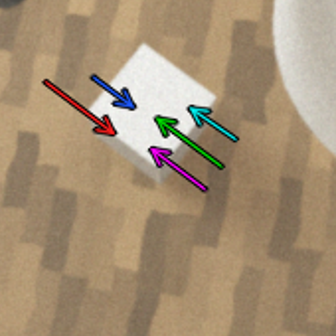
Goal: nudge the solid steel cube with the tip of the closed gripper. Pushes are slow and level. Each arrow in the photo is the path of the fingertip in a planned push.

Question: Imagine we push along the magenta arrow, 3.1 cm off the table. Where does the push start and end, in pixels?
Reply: From (204, 189) to (152, 149)

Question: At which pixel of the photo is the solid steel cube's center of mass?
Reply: (152, 117)

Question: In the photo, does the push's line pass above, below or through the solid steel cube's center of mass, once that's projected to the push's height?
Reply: Below it

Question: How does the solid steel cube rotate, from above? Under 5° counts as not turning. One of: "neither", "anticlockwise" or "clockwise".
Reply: clockwise
